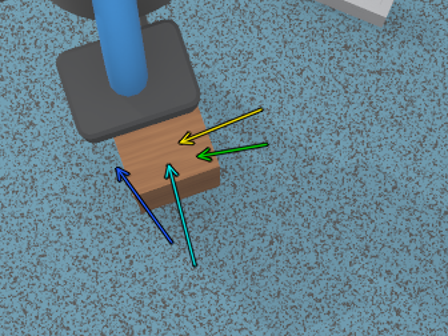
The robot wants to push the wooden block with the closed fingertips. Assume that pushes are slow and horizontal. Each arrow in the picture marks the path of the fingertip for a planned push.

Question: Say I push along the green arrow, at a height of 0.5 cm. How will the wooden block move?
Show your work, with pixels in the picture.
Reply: The push goes from (266, 144) to (198, 156).
In the picture, it goes mostly left.
The center of mass is at (166, 153). Projected to the push's height, it's at (168, 161).
The push's line passes through the center of mass.
Pushing left, through the center of mass, slides it with almost no turn.
Answer: It slides along with almost no turn.
